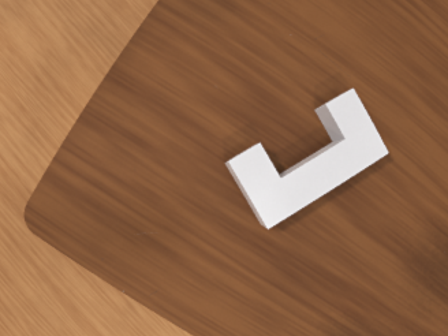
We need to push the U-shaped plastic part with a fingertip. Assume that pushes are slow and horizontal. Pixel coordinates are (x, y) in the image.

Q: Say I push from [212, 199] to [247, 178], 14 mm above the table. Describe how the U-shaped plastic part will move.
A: It slides along with almost no turn.
